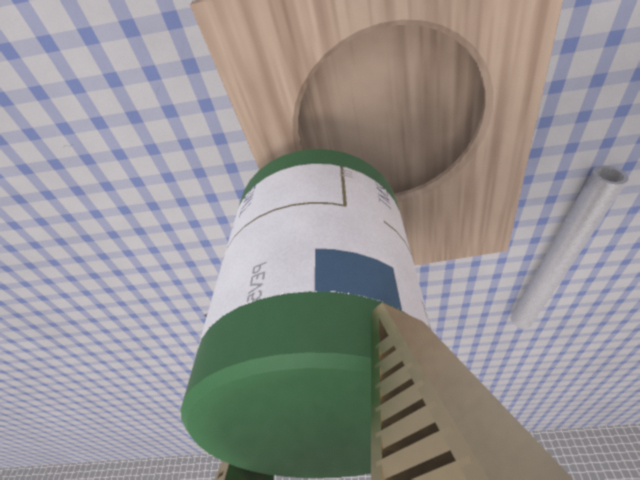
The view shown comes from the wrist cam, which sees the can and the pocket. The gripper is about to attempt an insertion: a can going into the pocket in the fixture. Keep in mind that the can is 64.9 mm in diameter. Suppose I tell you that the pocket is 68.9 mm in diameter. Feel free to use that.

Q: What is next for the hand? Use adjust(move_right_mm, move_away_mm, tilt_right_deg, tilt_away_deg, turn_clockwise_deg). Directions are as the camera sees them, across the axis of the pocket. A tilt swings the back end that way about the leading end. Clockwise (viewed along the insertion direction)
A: adjust(32.4, -28.7, 0, 6, 0)
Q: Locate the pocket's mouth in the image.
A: [390, 129]
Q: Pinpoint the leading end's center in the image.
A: [318, 218]
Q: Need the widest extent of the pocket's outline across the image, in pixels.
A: 197 px
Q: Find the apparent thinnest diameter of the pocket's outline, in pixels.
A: 164 px
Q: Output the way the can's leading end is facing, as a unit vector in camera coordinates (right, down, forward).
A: [0.00, -0.66, 0.75]
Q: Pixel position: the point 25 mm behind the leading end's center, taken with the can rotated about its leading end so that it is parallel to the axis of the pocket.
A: [319, 264]
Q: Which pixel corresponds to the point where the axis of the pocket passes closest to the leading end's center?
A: [395, 146]
